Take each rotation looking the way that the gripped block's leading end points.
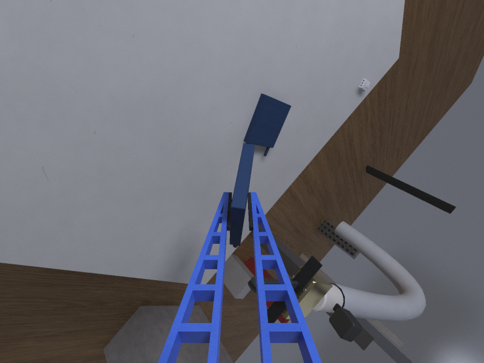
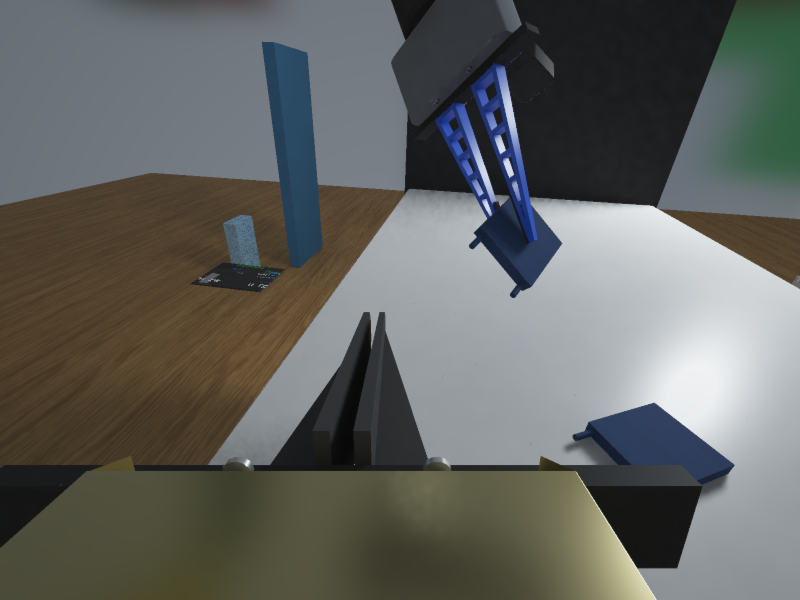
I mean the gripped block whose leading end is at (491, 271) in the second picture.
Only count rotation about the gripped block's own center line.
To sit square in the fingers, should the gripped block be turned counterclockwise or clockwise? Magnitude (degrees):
9° counterclockwise
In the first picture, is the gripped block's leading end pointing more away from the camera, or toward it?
away
